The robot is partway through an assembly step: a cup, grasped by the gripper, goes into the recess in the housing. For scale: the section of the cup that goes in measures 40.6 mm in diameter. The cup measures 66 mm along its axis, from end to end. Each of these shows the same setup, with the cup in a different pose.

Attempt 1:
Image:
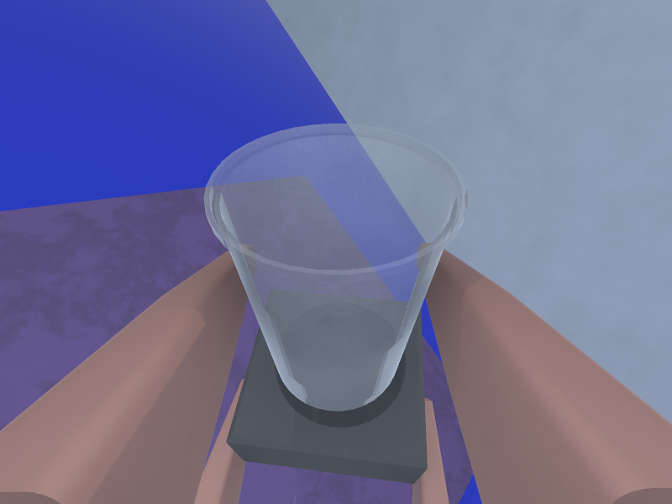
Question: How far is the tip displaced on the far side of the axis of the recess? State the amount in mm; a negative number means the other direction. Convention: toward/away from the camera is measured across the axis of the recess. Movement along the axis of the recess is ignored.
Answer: 1.4

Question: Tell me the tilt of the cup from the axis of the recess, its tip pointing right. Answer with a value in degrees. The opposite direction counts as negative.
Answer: 0

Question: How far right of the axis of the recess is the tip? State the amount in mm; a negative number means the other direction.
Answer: -1.1

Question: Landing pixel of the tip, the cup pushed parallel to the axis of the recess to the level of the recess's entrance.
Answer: (337, 353)

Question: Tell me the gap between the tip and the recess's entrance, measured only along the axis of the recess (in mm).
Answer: 3.2

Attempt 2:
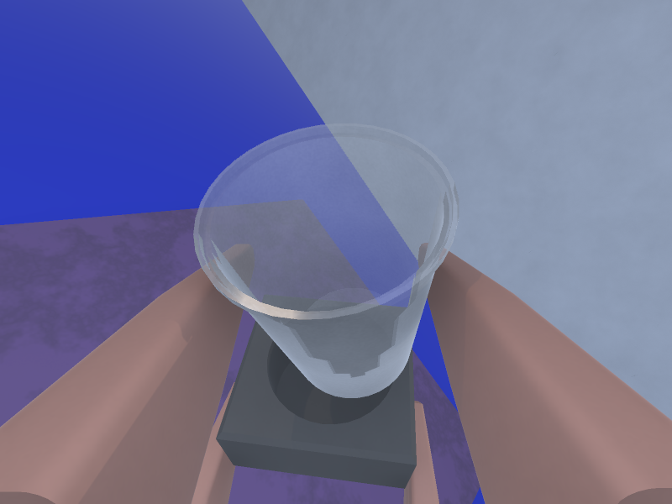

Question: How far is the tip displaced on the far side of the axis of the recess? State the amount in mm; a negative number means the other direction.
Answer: 5.5

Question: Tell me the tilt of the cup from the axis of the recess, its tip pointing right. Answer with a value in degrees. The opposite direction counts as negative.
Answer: 7

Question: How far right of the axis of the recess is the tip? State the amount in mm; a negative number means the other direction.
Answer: 6.9

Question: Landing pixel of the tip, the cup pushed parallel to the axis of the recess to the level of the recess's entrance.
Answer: (351, 343)

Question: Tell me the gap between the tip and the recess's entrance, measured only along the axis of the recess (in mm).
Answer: 4.3

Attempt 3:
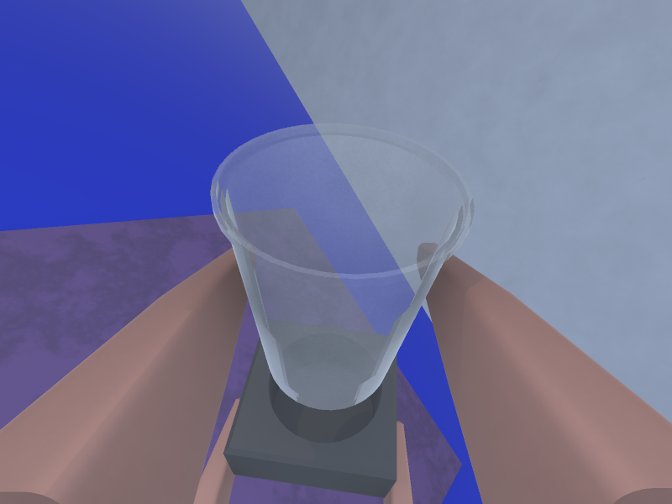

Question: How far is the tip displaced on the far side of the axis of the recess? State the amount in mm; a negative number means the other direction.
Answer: -1.0

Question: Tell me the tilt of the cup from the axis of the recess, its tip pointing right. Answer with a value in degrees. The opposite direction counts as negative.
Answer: 0

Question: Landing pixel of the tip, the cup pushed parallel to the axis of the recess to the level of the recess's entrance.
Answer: (325, 384)

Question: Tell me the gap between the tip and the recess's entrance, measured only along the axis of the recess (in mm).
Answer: 26.6

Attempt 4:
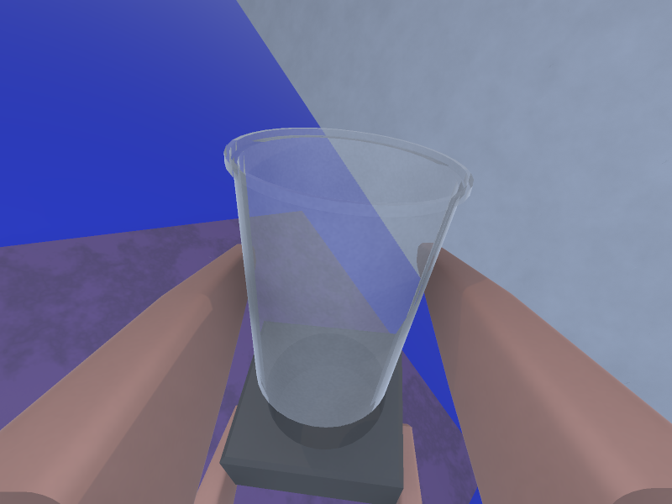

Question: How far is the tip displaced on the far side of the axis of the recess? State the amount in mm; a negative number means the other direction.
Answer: -5.7

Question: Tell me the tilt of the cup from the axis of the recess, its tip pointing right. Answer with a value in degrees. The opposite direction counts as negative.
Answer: -7

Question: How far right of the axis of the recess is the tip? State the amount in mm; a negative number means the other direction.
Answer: -0.8

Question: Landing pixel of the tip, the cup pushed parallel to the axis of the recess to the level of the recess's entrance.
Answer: (325, 399)

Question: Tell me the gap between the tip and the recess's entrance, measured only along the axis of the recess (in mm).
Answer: 24.0

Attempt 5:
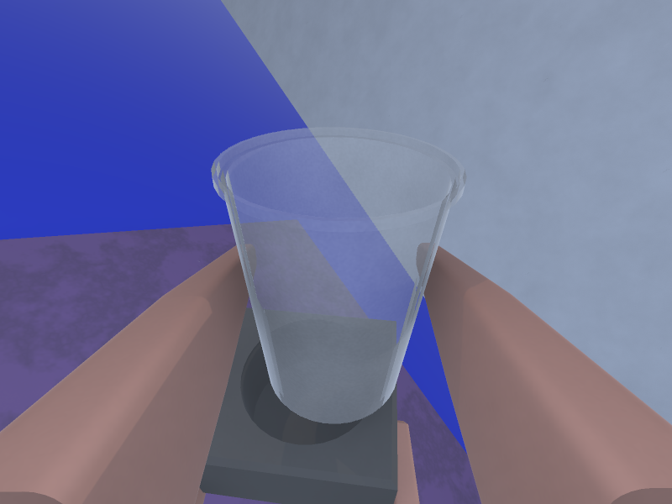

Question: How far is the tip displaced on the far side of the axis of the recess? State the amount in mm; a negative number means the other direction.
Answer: 0.4

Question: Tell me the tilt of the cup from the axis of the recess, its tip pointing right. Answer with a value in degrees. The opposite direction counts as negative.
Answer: -2

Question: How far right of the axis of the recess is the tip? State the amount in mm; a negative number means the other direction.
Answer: 7.8

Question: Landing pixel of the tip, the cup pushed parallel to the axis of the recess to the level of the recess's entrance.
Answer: (333, 370)

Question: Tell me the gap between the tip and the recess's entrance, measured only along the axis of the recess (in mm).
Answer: 4.2
